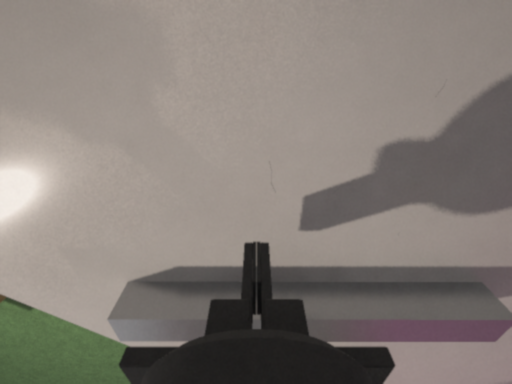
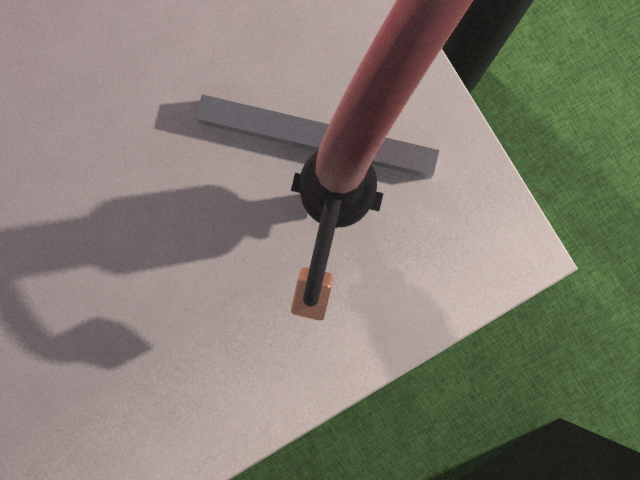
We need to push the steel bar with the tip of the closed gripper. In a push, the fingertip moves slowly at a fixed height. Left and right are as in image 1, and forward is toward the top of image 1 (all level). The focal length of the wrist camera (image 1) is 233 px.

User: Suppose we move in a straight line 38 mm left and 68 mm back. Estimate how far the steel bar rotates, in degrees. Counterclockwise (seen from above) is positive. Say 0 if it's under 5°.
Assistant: 14

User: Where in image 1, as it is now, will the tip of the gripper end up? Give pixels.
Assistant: (199, 329)

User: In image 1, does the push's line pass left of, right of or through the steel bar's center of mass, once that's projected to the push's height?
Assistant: Left of it
